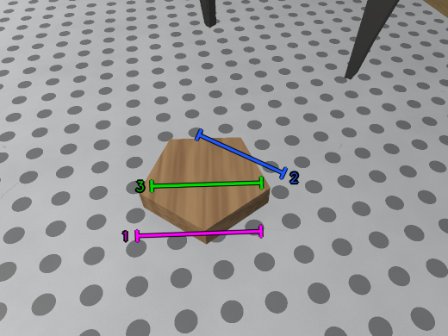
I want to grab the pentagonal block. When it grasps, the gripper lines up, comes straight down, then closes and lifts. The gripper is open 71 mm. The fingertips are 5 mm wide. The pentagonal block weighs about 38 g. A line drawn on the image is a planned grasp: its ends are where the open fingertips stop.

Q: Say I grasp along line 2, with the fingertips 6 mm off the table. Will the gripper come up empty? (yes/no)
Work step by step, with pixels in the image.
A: Open fingertips: [198, 134] and [283, 173]
Way in: clear.
The fingers overlap it by 9 mm from their tips.
They meet a corner or a slope.
That's too steep for friction to hold.
Answer: yes
